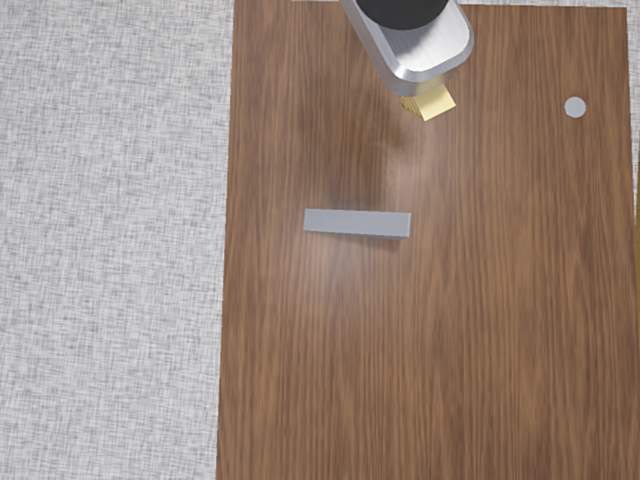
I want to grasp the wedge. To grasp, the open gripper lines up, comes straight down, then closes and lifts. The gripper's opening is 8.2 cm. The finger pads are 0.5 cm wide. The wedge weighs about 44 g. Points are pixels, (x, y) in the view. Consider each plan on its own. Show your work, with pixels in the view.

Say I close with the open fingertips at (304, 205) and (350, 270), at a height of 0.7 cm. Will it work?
Way in: clear.
The fingers overlap it by 0.4 cm from their tips.
They meet a corner or a slope.
That's too steep for friction to hold.
Answer: No.

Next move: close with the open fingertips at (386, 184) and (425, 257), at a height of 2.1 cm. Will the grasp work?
Way in: clear.
The fingers overlap it by 1.8 cm from their tips.
They meet a corner or a slope.
That's too steep for friction to hold.
Answer: No

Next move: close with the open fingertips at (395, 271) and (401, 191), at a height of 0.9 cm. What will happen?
Way in: clear.
The fingers overlap it by 3.0 cm from their tips.
Width at the pads: 2.2 cm
Once gripped, the pads press on it head-on.
Weight: about 44 g
Center of mass: (368, 224), 3.1 cm horizontally from the middle of where it's gripped
The pads can hold that.
Answer: It's held firmly, and lifts cleanly.
